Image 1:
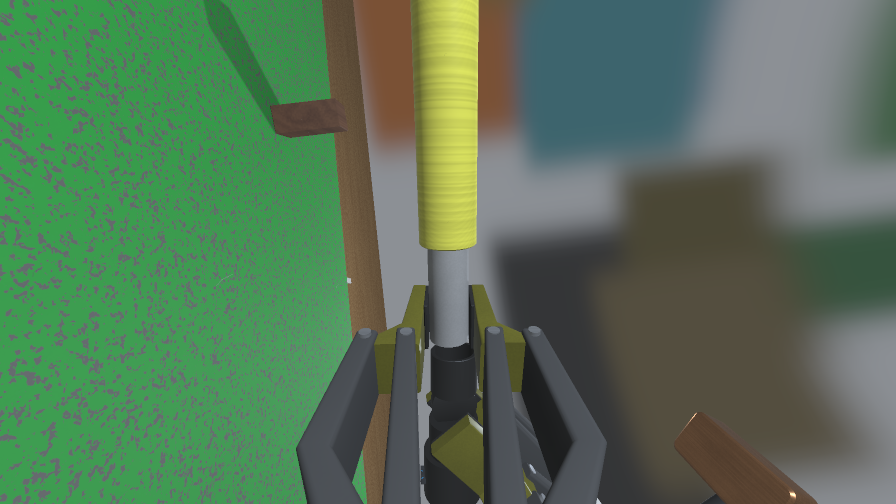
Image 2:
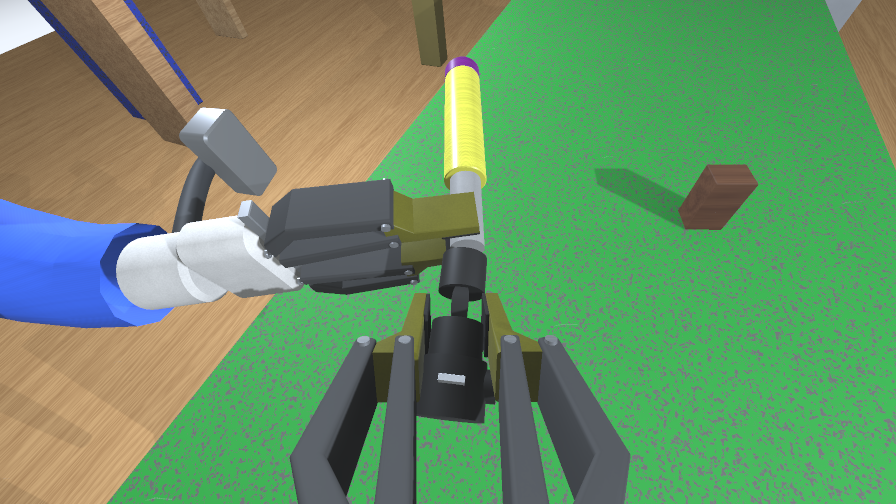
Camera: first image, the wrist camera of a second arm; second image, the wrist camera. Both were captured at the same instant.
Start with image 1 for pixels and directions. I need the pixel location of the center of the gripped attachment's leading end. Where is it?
(453, 350)
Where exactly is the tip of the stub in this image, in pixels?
(449, 337)
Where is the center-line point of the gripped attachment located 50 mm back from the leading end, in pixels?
(453, 441)
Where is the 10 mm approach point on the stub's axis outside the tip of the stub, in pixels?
(449, 355)
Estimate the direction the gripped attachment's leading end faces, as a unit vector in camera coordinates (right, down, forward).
[0.01, -0.99, -0.15]
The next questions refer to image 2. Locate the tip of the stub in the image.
(467, 248)
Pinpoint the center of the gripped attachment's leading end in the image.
(465, 257)
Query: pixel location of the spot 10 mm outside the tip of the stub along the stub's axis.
(467, 265)
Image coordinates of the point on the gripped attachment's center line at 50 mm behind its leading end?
(455, 354)
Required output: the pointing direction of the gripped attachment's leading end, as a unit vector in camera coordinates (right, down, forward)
[0.11, -0.87, 0.48]
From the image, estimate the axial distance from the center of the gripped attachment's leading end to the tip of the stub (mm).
6.7 mm
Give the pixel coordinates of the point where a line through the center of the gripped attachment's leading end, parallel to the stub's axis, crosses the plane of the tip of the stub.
(464, 246)
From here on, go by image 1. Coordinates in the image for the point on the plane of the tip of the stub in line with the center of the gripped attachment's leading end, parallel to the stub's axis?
(453, 338)
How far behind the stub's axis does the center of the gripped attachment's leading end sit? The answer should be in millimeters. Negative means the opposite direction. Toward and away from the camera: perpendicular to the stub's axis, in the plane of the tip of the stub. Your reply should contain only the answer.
-1.1
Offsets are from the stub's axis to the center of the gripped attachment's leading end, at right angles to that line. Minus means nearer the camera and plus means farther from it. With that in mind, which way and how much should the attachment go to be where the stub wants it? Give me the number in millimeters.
+1.1 mm
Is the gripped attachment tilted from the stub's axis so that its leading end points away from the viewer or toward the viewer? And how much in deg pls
away, 7°
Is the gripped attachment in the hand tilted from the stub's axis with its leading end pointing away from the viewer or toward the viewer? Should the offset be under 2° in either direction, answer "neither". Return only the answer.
away
